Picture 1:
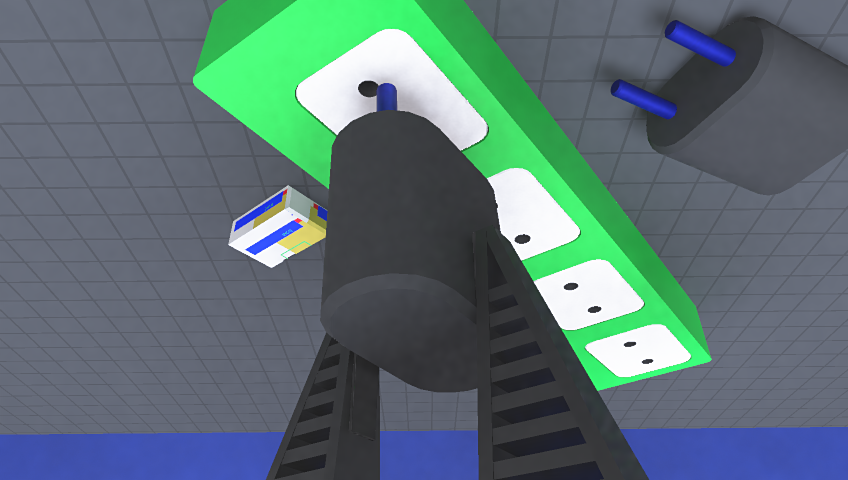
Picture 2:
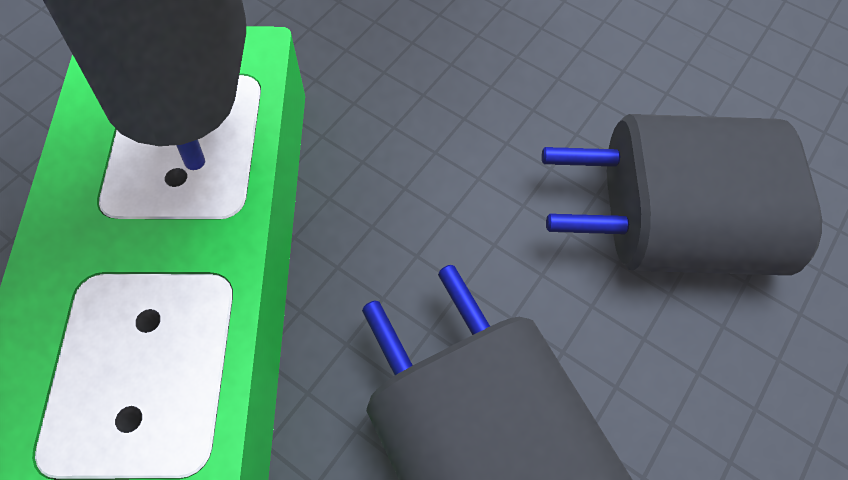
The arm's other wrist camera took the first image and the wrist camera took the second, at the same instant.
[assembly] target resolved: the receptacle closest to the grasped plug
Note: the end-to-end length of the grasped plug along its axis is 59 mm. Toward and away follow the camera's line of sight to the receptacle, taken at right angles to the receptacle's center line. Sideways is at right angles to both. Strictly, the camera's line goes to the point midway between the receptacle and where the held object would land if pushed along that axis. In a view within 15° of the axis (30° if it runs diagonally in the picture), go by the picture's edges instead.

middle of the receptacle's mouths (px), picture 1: x=394, y=114
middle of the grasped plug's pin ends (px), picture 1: x=413, y=117
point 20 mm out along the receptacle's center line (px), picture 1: x=393, y=178
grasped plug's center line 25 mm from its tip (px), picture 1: x=417, y=197
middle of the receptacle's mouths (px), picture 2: x=183, y=141
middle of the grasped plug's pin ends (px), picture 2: x=202, y=127
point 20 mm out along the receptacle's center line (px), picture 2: x=150, y=83
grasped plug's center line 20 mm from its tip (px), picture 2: x=179, y=62
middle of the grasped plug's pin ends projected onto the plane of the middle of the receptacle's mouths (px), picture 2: x=208, y=140
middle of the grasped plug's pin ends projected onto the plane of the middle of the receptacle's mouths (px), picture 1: x=413, y=102
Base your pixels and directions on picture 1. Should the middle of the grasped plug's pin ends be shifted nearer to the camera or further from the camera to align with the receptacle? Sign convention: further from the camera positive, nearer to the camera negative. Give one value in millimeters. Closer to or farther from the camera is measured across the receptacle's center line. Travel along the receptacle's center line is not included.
3.8
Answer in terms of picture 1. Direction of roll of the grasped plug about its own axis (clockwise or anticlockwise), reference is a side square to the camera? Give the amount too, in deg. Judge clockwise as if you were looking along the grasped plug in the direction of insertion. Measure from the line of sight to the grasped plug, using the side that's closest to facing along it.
34° anticlockwise
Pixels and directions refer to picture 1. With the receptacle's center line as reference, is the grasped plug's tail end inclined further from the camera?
no
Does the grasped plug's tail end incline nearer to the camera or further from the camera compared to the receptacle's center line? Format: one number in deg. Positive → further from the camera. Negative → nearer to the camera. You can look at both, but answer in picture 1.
-4
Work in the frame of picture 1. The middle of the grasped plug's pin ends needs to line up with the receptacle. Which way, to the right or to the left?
left
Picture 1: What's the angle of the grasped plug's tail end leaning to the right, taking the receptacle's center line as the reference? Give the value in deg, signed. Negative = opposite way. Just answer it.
2
